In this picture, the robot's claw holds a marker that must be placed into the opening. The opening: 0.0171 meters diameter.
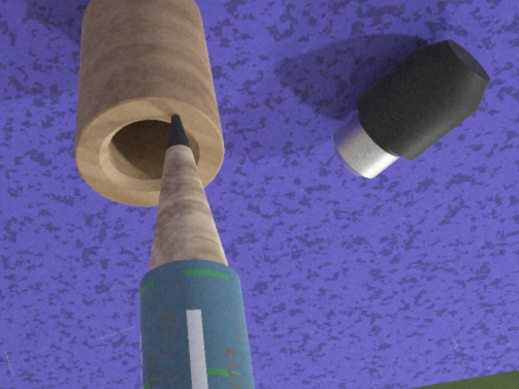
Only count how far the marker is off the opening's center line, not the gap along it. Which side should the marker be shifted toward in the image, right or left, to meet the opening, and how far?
Left, 5.8 mm
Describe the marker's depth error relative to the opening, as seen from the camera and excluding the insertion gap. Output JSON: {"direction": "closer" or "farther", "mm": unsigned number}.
{"direction": "closer", "mm": 10.3}
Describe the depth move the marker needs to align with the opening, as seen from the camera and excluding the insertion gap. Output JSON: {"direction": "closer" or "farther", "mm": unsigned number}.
{"direction": "farther", "mm": 10.3}
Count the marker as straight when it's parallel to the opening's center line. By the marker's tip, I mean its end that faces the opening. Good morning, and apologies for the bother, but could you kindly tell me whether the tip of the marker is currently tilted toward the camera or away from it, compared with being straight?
Toward
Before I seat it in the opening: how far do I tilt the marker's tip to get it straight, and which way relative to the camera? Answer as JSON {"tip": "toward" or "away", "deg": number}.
{"tip": "away", "deg": 7.9}
